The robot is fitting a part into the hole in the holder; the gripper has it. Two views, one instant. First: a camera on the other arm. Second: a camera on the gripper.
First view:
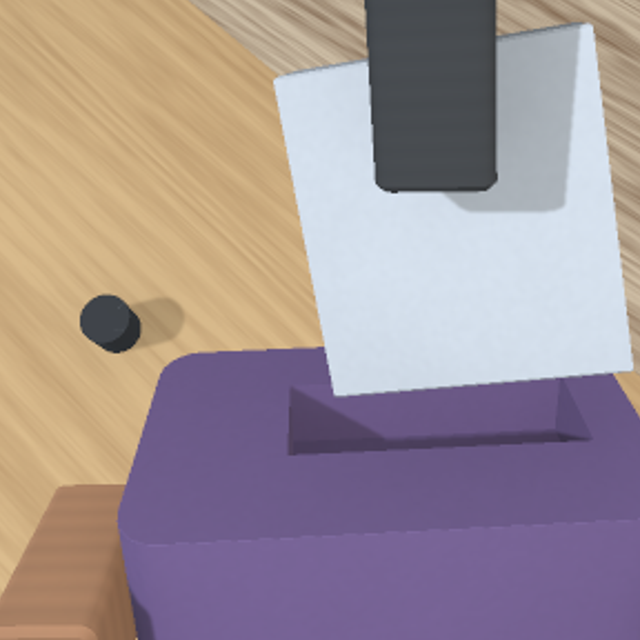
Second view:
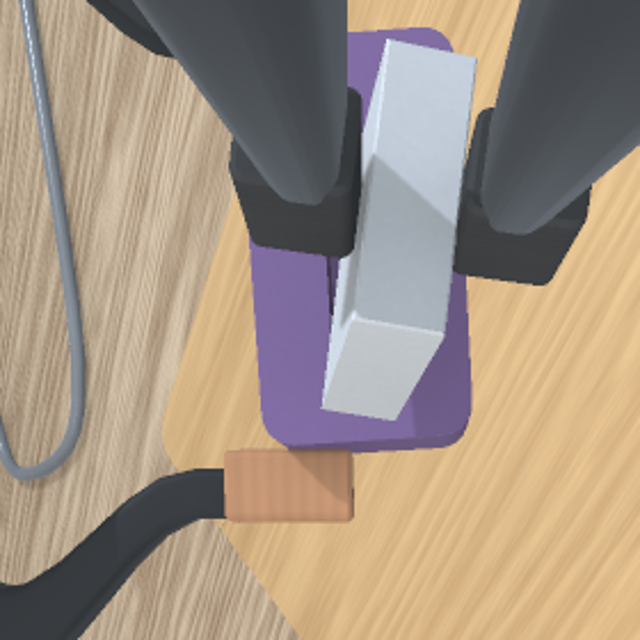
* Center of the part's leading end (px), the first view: (478,364)
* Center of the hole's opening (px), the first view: (433,411)
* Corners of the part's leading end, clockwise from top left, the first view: (349,357), (615,331), (633,373), (334,398)
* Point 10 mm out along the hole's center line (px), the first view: (435,310)
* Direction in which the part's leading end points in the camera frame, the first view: [0.18, 0.97, 0.17]
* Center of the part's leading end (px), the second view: (371,303)
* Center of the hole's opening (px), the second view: (368,276)
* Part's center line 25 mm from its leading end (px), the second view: (412,194)
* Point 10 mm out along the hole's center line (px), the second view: (363,253)
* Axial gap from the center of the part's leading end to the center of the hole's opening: 4 mm
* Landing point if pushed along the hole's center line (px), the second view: (373,312)
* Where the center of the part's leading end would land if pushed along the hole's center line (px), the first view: (476,407)
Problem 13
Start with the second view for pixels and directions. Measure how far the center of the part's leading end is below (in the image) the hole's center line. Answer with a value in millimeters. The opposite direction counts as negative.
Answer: 4
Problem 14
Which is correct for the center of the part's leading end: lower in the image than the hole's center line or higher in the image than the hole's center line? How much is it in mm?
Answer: Lower, 4 mm
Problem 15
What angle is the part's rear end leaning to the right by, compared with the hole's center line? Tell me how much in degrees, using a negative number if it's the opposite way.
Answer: 11
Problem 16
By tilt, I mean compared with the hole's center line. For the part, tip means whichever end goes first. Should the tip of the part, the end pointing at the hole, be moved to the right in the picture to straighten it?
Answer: Yes
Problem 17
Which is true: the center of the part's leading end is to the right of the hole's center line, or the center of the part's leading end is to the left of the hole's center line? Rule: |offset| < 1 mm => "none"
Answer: none
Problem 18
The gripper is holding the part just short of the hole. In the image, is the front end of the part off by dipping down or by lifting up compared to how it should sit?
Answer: down
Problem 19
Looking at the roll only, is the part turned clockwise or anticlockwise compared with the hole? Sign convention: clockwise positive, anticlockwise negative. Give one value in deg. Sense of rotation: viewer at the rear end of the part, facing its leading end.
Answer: 11
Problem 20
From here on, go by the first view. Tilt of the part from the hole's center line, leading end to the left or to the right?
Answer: Right
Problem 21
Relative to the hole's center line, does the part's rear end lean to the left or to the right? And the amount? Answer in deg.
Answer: Left, 10°
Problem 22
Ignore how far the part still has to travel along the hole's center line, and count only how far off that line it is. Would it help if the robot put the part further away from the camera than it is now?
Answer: No
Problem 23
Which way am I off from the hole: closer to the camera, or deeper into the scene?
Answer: Deeper into the scene.
